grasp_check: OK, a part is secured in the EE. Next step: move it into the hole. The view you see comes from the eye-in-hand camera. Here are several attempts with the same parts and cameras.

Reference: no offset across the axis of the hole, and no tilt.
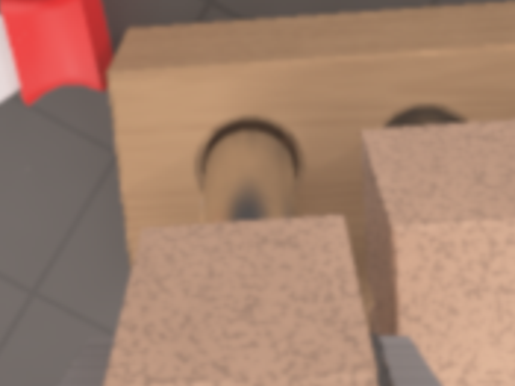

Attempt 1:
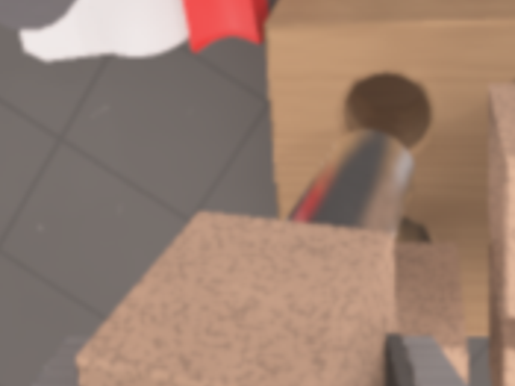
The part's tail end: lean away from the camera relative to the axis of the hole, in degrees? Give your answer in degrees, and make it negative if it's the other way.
1
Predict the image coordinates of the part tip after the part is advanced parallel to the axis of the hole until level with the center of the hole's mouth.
(378, 115)

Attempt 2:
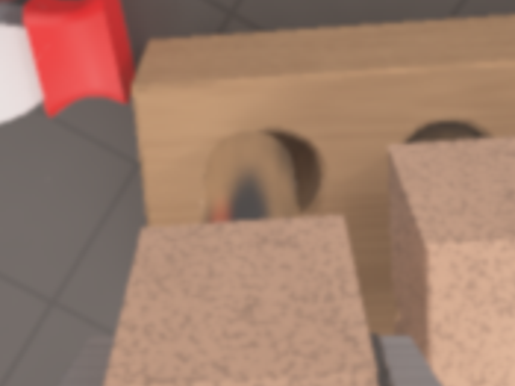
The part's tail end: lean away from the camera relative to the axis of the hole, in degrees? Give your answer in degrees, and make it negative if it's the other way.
0
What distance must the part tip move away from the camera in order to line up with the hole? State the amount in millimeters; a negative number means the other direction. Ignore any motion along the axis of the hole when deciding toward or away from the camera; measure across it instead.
3.0
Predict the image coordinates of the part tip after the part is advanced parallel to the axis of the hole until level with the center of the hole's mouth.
(249, 167)

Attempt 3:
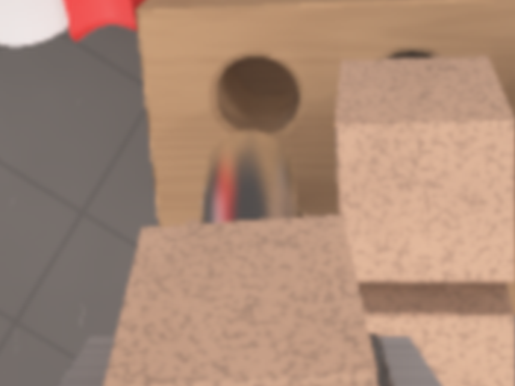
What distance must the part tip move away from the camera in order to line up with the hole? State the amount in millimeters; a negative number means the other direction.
-3.9
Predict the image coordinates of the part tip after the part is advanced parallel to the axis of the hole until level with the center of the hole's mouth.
(265, 117)

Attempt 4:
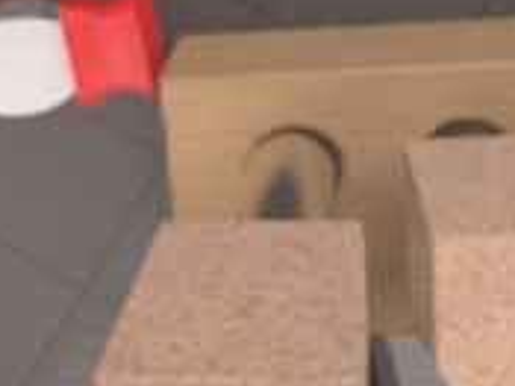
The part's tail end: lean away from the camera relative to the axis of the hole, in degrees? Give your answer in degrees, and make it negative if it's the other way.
0
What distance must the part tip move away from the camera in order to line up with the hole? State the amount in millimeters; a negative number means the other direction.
2.9
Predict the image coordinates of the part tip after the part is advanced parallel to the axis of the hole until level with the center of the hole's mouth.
(291, 160)

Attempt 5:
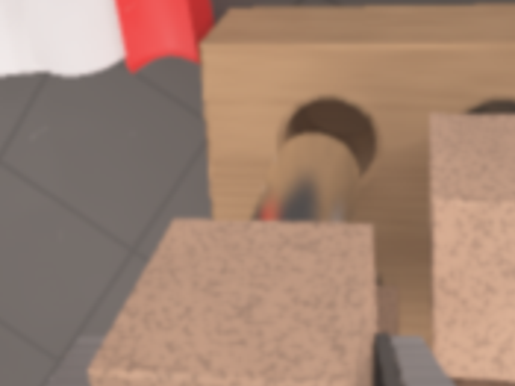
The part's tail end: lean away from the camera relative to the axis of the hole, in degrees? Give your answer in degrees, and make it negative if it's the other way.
0
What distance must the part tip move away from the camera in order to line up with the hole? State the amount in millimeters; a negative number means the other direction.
-2.1
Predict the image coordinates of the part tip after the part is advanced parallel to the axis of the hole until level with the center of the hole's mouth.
(321, 152)

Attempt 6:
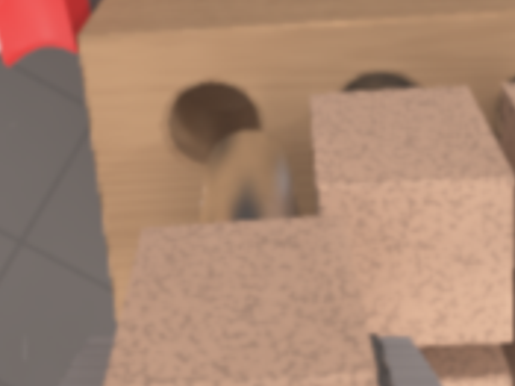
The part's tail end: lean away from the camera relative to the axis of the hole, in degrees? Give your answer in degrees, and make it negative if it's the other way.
-3
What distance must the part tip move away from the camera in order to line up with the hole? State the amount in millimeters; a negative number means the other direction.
-2.7
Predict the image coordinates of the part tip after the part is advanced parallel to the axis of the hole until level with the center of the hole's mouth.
(251, 143)

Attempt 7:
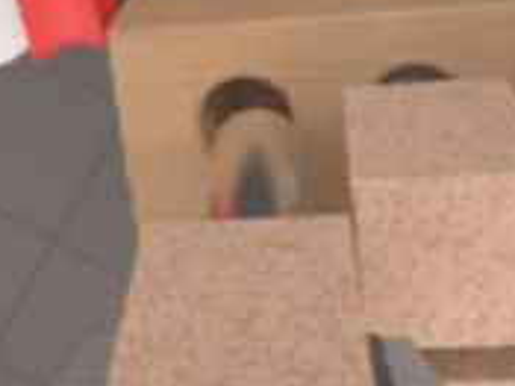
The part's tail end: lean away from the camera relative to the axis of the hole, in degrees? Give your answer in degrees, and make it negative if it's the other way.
1
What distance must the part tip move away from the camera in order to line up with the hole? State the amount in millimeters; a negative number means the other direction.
-0.7
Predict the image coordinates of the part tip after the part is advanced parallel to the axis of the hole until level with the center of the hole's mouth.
(260, 128)
